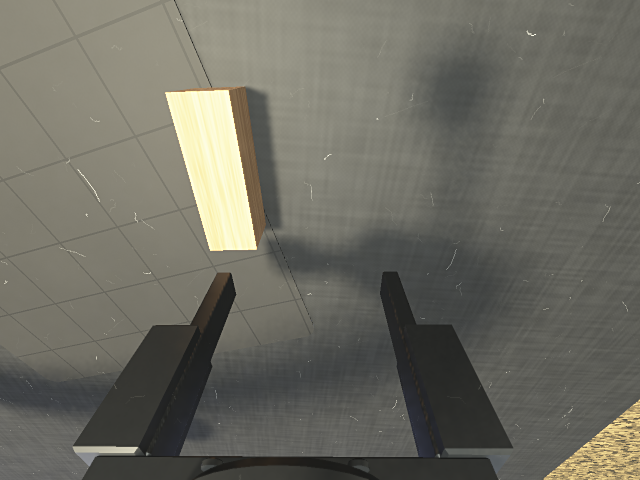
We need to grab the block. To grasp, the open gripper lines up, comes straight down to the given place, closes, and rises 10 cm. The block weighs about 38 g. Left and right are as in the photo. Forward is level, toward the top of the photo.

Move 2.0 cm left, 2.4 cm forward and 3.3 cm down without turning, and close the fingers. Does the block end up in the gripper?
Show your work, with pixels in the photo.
Open fingertips: [210, 215] and [342, 214]
Their height above the table: 1.1 cm
Way in: clear.
The fingers overlap it by 1.8 cm from their tips.
Width at the pads: 3.1 cm
Once gripped, the pads press on it head-on.
Weight: about 38 g
Center of mass: [226, 173], 2.7 cm horizontally from the middle of where it's gripped
The pads can hold that.
Answer: Yes

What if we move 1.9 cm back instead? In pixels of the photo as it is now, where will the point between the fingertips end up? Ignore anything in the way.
[308, 307]

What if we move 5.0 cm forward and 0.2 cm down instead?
[305, 194]

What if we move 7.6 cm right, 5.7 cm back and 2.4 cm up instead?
[439, 386]

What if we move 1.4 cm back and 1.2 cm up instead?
[306, 317]
